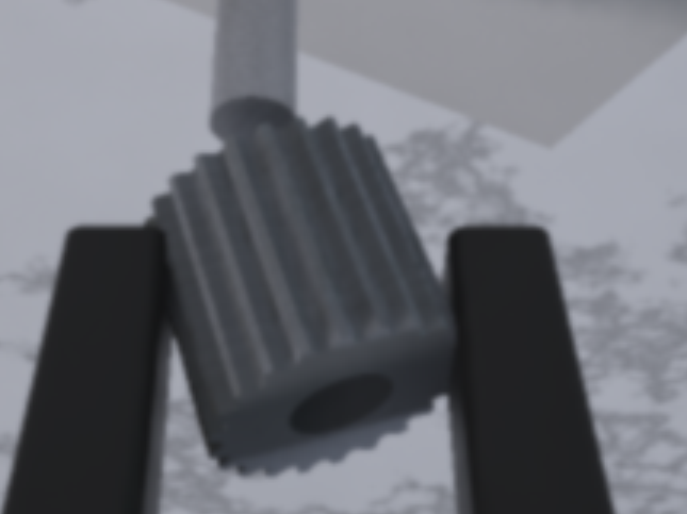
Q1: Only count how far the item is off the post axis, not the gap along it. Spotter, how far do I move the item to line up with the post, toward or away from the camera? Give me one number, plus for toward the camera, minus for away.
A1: +0.8 mm
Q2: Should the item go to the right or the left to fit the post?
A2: It should go to the left.
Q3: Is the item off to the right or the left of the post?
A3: It's off to the right.
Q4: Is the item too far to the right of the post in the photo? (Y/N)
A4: Y
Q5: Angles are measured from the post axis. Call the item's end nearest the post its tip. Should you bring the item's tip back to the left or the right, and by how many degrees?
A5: The right, 19°
